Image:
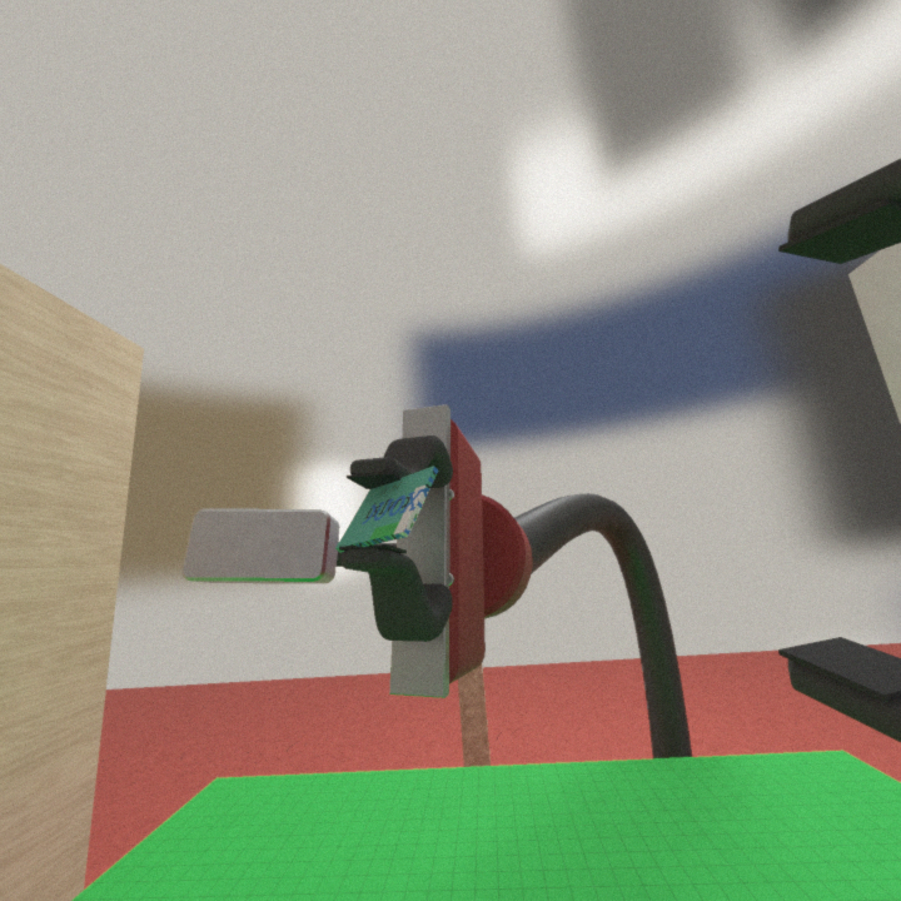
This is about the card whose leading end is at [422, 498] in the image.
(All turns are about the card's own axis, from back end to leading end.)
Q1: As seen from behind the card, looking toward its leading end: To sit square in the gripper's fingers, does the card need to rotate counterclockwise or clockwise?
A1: Clockwise
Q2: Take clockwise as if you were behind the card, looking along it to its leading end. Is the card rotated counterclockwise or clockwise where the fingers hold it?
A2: Counterclockwise
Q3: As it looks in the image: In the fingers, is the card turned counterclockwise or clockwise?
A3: Clockwise
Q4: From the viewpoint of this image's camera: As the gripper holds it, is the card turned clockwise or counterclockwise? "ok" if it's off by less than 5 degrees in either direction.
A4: Clockwise
